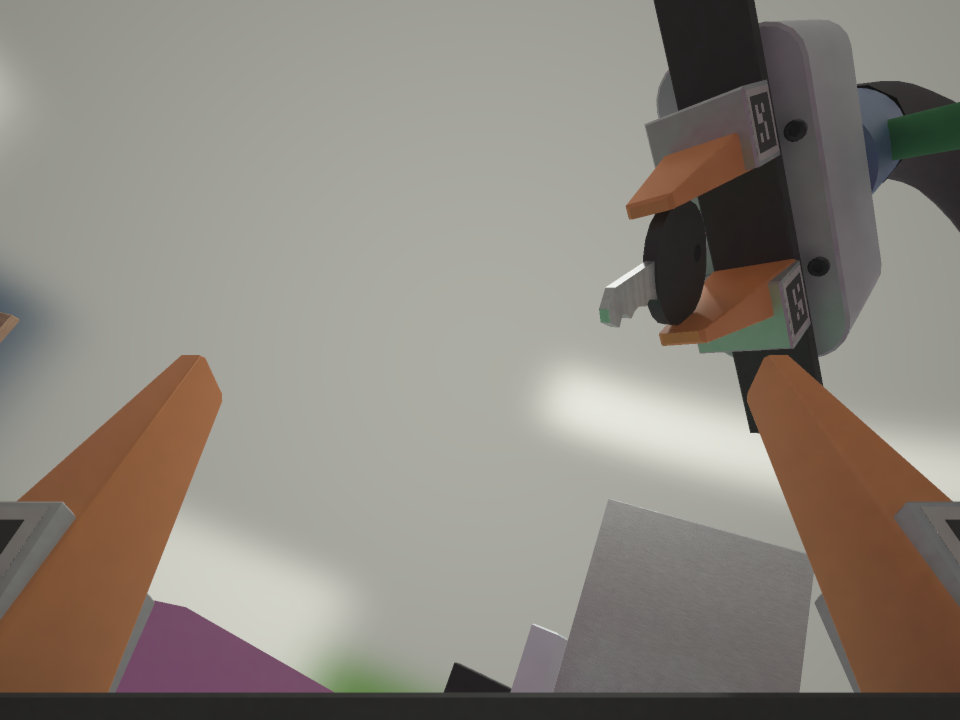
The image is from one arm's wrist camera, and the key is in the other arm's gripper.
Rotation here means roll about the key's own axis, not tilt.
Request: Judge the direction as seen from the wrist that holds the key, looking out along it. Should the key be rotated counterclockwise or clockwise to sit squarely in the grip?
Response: clockwise

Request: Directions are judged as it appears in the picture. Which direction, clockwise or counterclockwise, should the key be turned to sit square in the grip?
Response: counterclockwise

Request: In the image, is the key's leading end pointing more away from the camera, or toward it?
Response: toward
